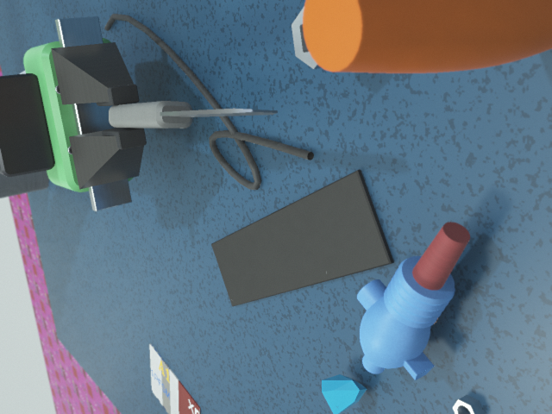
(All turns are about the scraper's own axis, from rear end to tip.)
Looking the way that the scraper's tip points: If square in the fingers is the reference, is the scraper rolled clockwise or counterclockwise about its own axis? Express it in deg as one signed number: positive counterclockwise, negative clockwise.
11
